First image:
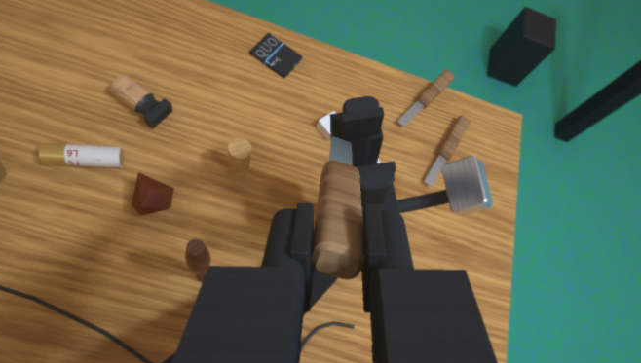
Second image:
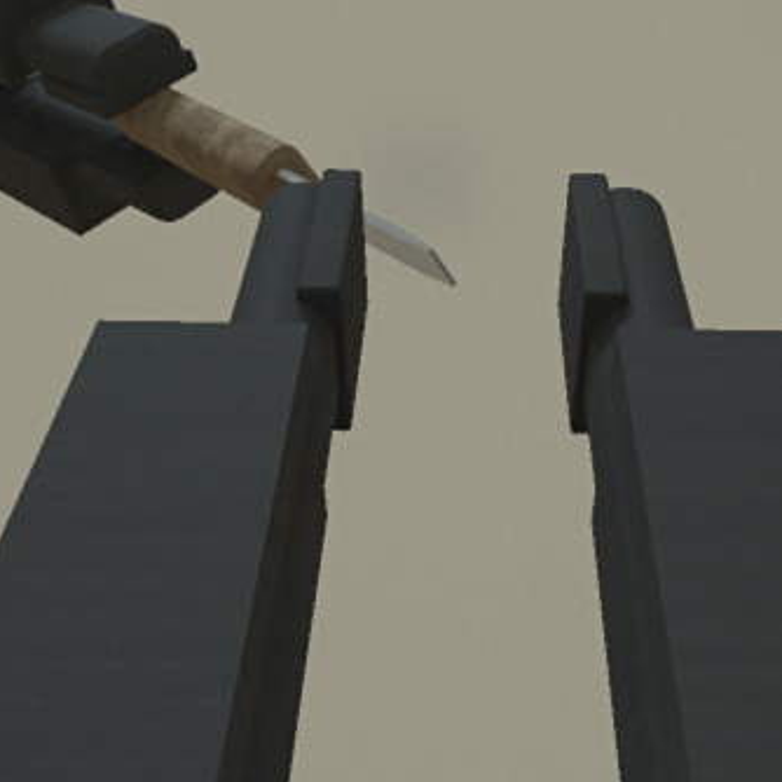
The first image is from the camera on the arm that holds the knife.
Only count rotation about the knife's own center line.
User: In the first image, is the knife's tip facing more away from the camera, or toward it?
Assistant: Away
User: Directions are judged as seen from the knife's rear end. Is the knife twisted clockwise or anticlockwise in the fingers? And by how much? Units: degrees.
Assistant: Clockwise, 18°
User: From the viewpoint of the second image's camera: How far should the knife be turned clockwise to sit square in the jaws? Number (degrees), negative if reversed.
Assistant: 18
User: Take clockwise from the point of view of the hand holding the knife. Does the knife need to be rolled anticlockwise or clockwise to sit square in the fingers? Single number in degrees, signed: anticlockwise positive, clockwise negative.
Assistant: 18
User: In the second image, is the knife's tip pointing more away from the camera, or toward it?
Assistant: Toward
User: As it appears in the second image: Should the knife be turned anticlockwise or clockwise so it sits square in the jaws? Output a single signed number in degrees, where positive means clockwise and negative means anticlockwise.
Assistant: 18
